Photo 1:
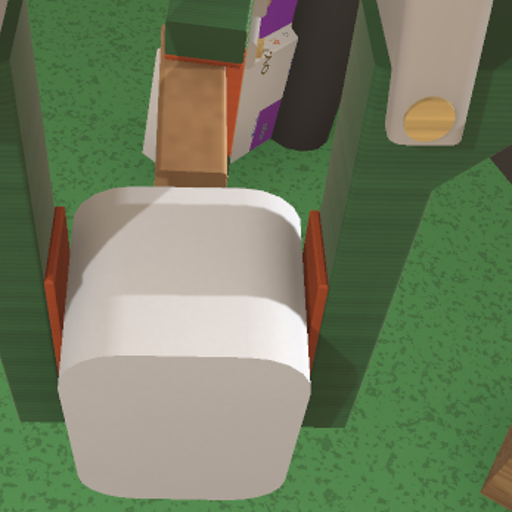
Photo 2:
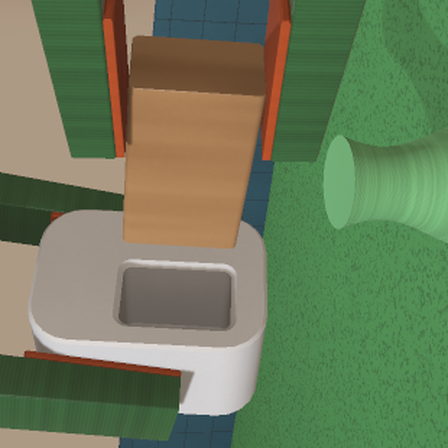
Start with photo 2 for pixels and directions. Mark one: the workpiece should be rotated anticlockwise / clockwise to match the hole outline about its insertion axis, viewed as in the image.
clockwise
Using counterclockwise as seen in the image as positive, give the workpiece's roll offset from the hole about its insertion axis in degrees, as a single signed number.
2
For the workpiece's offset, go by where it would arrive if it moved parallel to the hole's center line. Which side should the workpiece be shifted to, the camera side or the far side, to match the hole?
The camera side, 3.6 mm.
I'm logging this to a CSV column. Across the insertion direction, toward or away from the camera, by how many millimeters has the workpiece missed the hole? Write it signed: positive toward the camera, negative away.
-3.6
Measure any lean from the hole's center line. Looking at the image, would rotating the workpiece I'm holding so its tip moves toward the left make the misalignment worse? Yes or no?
Yes
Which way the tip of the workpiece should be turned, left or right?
It should be turned to the right.
